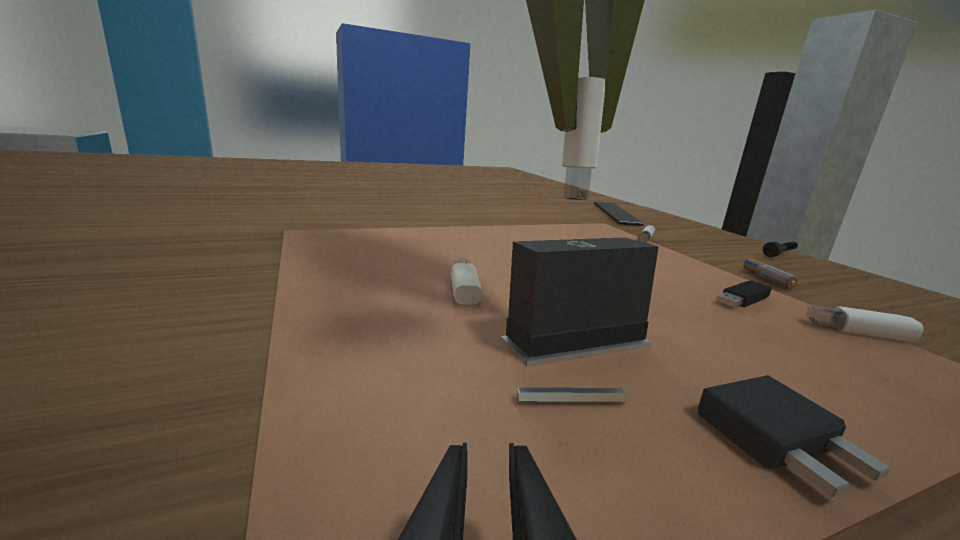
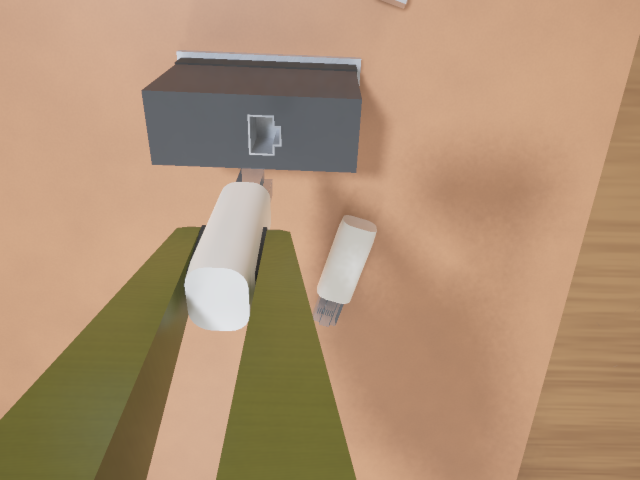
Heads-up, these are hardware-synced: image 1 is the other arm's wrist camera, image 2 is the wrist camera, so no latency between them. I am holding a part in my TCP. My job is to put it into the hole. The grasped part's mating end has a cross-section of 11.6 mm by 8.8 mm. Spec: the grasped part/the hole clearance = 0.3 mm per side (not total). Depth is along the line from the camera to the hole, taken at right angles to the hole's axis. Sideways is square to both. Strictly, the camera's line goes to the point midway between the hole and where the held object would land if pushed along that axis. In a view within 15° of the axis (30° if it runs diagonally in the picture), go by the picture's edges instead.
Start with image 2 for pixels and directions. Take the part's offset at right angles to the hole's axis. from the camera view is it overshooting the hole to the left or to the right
to the right
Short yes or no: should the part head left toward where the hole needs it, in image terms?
Yes
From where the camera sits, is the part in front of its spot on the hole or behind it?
behind
